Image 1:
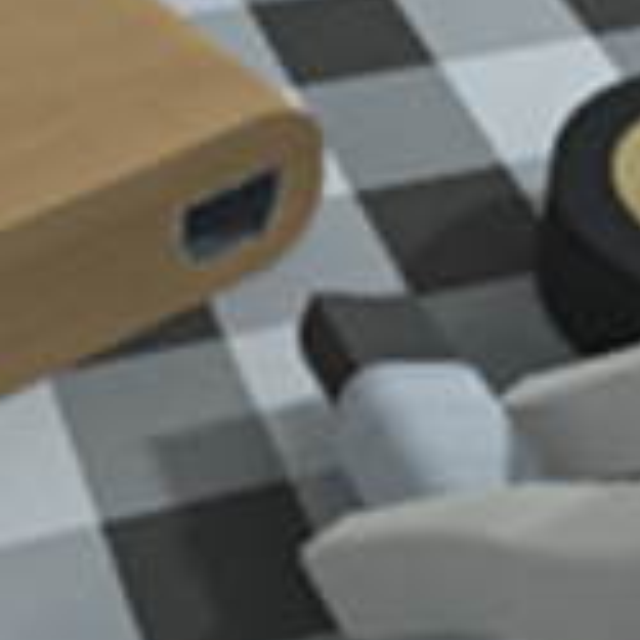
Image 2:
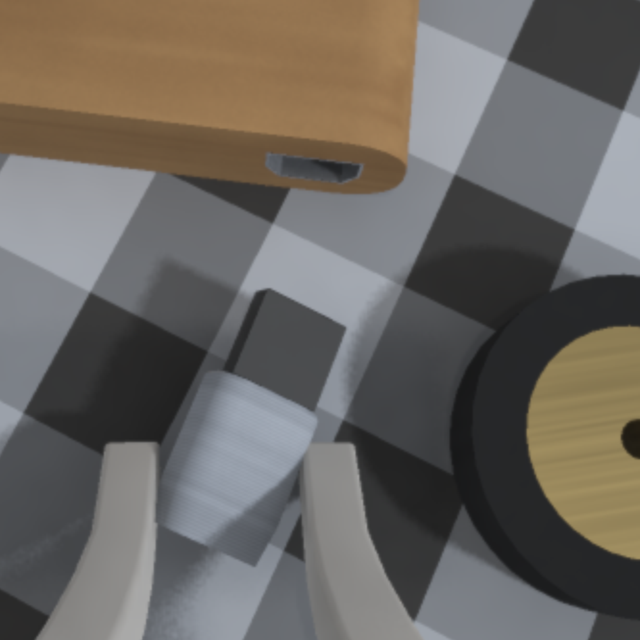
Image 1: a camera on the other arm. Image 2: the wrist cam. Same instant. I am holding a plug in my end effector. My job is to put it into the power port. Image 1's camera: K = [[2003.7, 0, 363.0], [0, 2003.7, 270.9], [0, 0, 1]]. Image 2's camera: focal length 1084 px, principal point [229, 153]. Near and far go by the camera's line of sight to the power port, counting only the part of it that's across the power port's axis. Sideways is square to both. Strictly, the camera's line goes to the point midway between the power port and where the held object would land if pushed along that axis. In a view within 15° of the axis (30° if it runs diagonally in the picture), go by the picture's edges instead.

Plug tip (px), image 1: [350, 324]
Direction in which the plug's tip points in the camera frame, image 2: [0.39, -0.87, 0.31]
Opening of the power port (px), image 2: [312, 169]
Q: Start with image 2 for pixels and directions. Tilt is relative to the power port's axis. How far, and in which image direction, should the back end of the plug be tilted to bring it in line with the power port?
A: 16° to the right
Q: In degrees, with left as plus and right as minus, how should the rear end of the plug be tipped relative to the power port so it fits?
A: -16°
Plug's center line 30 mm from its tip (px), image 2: [215, 511]
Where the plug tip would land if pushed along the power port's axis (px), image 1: [228, 219]
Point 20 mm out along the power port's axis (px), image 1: [342, 315]
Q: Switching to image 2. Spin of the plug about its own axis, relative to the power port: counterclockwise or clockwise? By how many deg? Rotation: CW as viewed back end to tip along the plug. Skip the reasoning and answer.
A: Clockwise, 20°
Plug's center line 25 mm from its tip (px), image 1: [452, 485]
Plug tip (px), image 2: [297, 309]
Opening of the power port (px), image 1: [229, 219]
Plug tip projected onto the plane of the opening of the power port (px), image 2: [311, 169]
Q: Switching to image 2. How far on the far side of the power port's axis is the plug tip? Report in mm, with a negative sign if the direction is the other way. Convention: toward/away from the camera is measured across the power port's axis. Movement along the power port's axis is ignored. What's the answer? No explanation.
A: 0.0
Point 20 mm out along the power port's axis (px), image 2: [299, 299]
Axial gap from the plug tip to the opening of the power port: 21.4 mm
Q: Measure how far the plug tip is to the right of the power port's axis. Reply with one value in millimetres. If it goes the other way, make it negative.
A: -0.2
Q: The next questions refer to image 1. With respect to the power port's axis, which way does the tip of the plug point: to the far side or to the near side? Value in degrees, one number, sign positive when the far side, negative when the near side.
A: 10
